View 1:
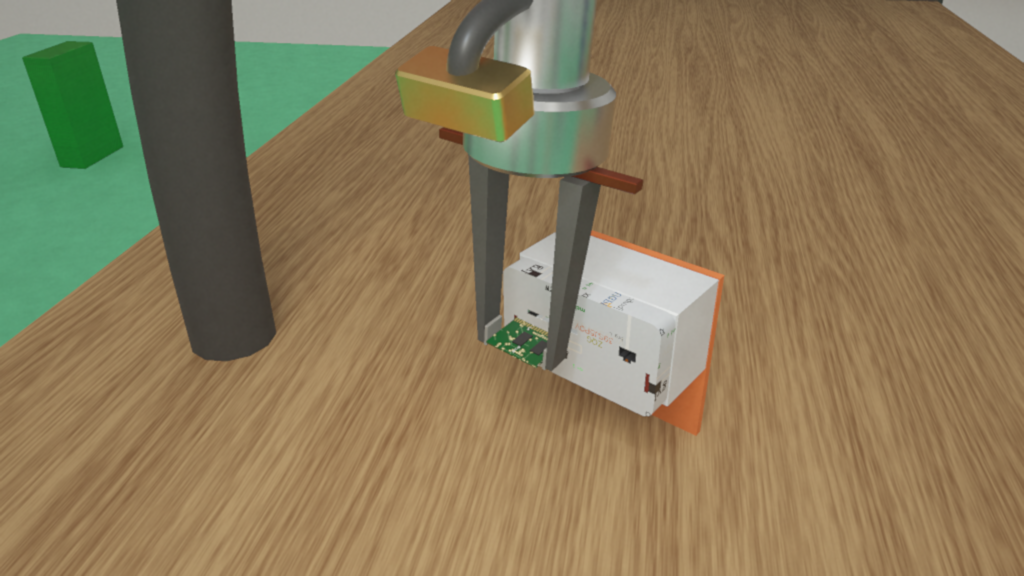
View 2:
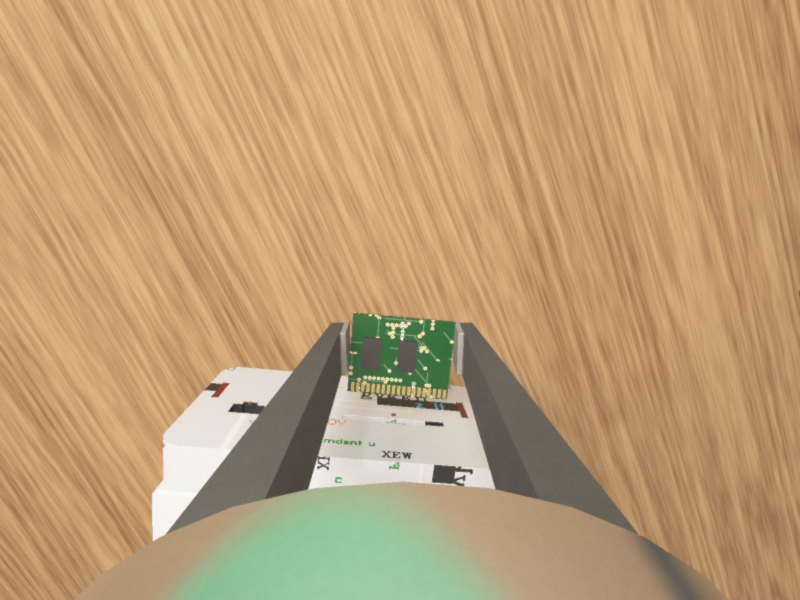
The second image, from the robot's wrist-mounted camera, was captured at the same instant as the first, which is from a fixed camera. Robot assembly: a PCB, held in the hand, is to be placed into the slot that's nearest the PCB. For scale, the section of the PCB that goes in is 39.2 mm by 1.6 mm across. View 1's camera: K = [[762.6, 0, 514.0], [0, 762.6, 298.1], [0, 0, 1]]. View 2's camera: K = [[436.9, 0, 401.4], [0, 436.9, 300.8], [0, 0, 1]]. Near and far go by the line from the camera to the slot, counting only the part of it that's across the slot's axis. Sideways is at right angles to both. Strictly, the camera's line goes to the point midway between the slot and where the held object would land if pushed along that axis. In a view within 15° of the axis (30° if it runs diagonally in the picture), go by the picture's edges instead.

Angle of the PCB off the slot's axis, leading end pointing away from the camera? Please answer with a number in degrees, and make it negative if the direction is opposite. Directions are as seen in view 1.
-2
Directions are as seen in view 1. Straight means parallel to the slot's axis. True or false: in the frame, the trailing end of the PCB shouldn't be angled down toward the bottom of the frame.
True
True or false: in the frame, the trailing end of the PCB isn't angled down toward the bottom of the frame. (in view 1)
False
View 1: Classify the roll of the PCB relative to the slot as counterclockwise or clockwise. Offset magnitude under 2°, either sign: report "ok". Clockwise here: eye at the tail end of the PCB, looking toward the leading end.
Clockwise
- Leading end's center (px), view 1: (540, 329)
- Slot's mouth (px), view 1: (551, 321)
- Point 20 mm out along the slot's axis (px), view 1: (532, 335)
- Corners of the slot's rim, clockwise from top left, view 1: (527, 309), (577, 330), (577, 334), (527, 312)
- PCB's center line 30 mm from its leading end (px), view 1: (511, 353)
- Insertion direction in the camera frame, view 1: [0.64, -0.41, 0.65]
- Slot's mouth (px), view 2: (393, 420)
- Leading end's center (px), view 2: (397, 394)
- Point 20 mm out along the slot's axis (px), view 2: (399, 373)
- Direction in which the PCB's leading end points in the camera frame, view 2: [-0.09, 0.98, 0.16]
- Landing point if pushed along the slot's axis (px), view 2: (394, 420)
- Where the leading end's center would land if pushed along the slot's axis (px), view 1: (551, 321)
